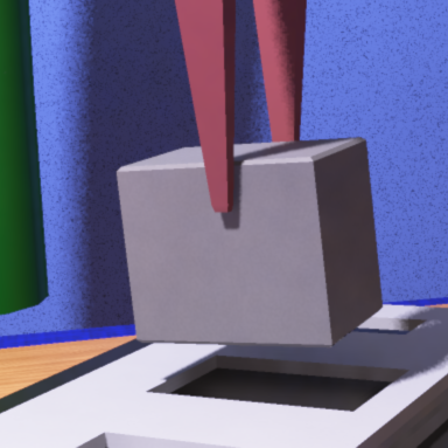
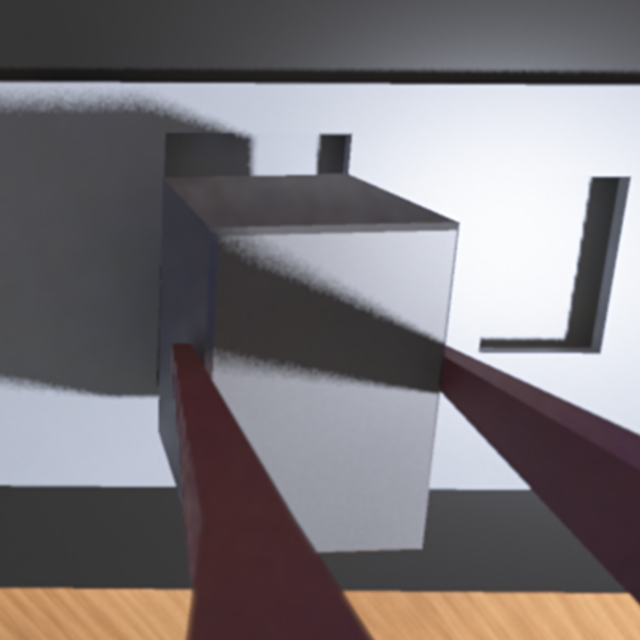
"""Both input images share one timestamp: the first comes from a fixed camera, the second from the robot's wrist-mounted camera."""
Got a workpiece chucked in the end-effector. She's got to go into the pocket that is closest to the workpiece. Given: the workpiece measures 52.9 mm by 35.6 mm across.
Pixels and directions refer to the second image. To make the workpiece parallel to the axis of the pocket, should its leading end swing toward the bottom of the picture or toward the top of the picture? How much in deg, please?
2° down
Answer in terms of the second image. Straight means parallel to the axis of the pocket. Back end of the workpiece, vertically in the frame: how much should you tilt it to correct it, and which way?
2°, up
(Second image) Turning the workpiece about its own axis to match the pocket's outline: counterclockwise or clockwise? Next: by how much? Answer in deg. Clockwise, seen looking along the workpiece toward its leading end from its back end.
1° clockwise
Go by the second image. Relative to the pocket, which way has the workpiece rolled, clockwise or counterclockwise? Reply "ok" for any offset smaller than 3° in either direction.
ok
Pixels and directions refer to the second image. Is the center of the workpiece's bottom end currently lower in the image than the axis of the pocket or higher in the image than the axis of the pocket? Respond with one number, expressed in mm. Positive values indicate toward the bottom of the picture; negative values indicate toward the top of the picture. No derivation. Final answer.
5.4
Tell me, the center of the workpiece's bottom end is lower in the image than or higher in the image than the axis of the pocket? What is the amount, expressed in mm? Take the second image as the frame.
5.4 mm lower
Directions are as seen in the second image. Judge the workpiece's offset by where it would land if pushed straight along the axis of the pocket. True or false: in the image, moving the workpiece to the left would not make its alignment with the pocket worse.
False
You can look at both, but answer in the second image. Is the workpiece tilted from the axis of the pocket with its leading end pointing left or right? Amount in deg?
2° left
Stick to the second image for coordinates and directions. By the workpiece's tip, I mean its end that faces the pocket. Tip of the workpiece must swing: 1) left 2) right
2
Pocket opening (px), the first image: (278, 380)
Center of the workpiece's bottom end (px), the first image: (261, 327)
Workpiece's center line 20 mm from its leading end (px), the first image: (252, 250)
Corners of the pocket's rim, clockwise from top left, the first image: (144, 391), (216, 355), (410, 369), (353, 411)
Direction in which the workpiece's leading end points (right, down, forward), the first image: [0.12, 0.99, 0.11]
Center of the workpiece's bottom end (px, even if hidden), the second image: (248, 306)
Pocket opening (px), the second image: (250, 265)
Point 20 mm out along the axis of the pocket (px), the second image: (273, 289)
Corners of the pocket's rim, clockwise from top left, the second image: (165, 132), (352, 133), (329, 387), (156, 386)
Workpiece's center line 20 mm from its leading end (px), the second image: (276, 341)
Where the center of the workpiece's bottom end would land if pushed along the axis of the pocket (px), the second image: (235, 289)
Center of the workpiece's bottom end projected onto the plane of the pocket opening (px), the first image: (264, 376)
